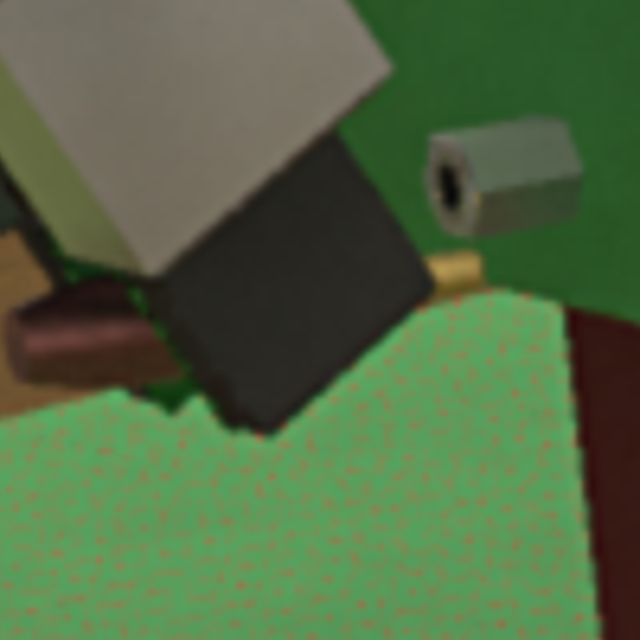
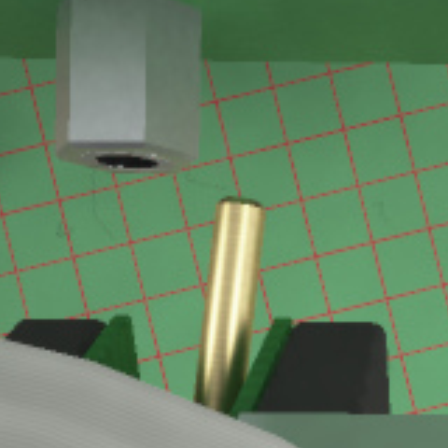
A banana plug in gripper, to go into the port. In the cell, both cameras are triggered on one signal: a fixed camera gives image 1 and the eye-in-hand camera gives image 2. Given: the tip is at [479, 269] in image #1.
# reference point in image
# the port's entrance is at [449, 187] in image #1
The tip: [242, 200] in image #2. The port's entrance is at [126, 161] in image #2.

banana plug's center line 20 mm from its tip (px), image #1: [279, 302]
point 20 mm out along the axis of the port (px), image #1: [260, 222]
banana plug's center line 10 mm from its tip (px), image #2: [228, 323]
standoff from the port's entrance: 2 mm
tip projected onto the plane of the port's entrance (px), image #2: [242, 181]
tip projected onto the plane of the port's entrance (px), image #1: [493, 267]

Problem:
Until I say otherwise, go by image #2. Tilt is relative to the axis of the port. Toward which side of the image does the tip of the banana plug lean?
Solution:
Right

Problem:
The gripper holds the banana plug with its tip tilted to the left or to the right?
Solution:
The tip is tilted to the right.

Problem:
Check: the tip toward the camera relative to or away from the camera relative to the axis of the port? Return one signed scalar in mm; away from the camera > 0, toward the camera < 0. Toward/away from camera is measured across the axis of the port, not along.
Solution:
5

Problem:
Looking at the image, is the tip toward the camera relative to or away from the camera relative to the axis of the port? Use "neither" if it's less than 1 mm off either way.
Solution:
away

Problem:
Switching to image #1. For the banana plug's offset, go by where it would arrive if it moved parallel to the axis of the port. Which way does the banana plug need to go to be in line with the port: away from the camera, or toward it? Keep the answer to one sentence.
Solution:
It needs to go away from the camera.
